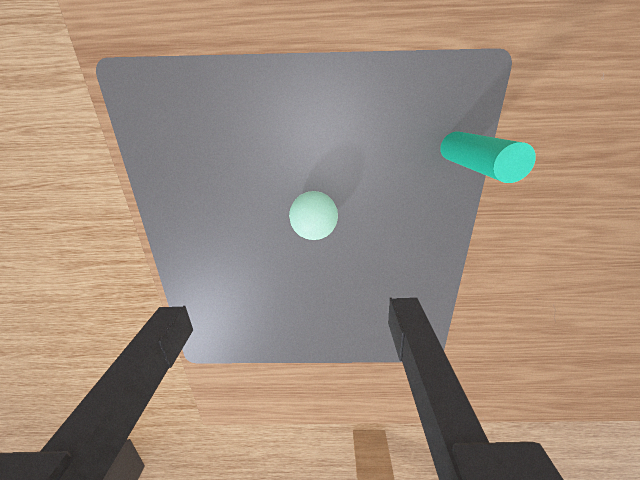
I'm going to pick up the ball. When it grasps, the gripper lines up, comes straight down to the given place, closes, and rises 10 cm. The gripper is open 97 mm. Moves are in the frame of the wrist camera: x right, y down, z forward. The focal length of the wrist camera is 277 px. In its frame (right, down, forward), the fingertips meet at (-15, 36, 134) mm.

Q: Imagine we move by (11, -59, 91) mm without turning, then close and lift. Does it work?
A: Yes.
